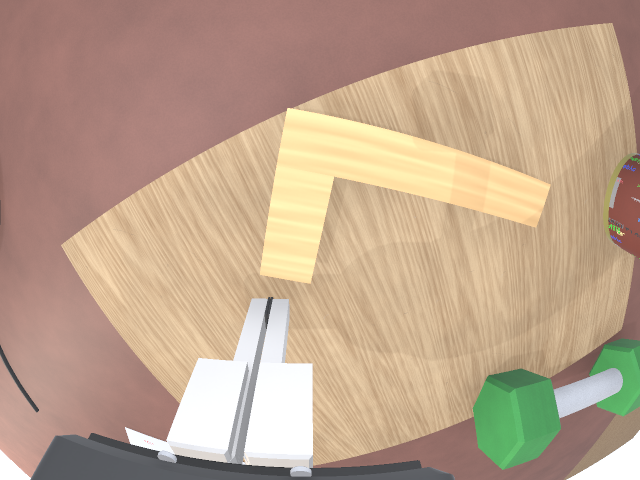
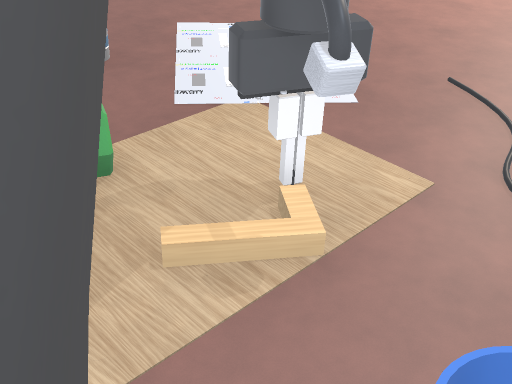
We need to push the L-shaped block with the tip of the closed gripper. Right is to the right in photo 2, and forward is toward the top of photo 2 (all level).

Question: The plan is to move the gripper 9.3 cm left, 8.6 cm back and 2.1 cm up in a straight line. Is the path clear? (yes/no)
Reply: yes
